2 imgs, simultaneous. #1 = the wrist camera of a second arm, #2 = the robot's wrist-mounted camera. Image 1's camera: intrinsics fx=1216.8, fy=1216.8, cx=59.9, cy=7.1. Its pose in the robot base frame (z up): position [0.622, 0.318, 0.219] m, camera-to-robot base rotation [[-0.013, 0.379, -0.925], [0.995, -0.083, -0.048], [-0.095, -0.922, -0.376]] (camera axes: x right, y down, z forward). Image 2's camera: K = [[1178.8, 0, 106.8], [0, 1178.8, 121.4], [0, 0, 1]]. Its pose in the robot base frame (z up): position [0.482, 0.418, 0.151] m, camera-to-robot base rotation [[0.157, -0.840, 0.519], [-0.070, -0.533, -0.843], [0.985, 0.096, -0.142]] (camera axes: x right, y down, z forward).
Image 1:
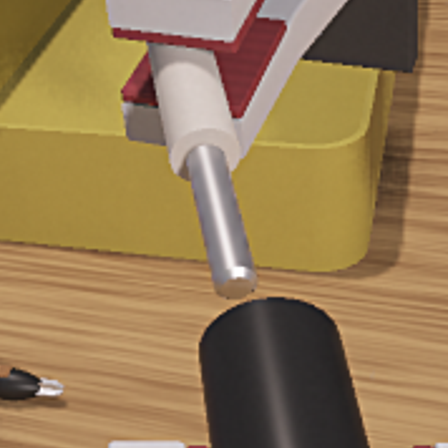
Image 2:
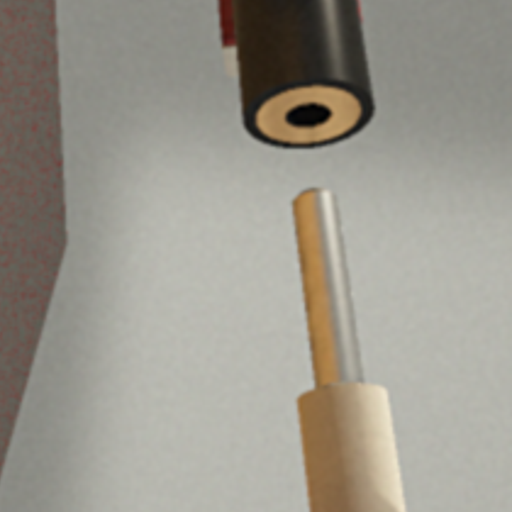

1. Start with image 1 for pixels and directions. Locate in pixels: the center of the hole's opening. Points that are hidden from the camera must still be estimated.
[269, 348]
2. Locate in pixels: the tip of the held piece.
[237, 288]
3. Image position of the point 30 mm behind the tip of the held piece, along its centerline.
[188, 85]
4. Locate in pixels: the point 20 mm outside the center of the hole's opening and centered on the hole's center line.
[238, 189]
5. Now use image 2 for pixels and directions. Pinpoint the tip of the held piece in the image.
[313, 194]
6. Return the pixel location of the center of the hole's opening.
[308, 115]
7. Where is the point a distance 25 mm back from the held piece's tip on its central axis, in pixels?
[353, 485]
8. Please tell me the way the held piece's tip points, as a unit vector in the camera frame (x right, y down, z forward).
[-0.04, -0.87, 0.49]
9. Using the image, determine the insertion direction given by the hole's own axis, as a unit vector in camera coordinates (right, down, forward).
[-0.01, -0.84, 0.54]
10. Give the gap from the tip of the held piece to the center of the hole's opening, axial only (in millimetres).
7.1 mm
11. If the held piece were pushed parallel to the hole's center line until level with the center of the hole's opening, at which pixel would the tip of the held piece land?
[305, 126]
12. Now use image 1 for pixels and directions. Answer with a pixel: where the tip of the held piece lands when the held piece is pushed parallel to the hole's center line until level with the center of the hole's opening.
[247, 351]
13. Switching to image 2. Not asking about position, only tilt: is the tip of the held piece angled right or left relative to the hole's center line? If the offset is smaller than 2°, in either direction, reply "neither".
neither
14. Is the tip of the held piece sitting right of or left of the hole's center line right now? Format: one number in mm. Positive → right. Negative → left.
-0.4
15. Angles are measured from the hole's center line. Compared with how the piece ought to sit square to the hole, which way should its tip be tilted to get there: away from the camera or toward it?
Away from the camera
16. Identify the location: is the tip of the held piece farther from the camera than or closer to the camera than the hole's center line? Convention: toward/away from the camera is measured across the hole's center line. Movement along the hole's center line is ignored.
Farther
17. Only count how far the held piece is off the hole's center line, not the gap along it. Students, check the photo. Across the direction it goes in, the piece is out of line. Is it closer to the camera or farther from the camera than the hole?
Farther
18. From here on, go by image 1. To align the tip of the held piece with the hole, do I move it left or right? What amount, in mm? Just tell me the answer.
Right, 1.8 mm
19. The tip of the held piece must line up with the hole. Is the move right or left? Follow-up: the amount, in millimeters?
Right, 1.8 mm
